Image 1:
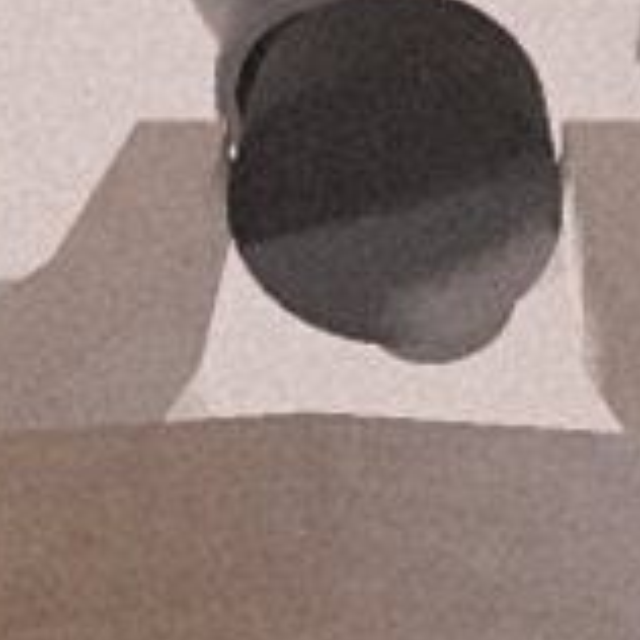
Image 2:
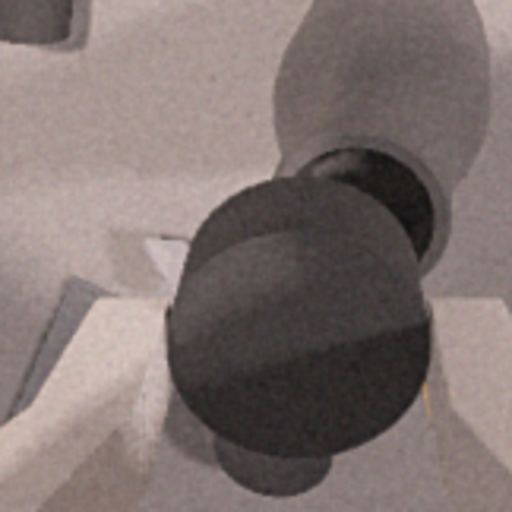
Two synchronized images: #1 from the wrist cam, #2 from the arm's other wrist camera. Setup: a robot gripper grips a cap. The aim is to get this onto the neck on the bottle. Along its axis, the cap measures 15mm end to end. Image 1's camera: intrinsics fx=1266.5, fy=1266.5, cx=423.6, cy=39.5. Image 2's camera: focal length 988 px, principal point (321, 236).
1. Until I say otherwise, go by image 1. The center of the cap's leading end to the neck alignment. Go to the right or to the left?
left
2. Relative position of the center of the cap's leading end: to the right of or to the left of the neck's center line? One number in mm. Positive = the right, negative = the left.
6.0
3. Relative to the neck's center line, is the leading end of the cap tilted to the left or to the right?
right
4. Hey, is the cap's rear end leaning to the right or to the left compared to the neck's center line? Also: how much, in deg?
left, 6.9 deg
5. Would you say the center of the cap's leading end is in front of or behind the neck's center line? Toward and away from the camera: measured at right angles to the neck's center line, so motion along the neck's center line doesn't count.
in front
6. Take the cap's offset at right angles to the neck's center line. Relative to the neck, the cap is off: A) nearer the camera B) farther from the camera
A
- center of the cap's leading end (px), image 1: (398, 122)
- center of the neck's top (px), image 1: (332, 94)
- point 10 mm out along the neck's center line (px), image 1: (338, 140)
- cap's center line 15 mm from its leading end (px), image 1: (395, 208)
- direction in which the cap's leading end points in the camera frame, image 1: [0.00, -0.43, 0.90]
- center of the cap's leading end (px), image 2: (301, 284)
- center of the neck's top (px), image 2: (357, 220)
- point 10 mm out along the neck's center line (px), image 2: (349, 254)
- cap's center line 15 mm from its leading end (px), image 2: (298, 349)
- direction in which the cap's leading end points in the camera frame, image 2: [0.00, -0.43, 0.90]
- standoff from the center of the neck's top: 12.8 mm
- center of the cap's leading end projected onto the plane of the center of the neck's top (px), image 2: (314, 239)
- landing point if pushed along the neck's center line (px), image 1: (385, 64)
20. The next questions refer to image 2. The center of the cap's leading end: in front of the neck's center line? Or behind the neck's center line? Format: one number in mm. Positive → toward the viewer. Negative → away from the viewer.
-4.3
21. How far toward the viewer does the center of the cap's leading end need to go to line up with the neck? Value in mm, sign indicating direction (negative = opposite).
4.3
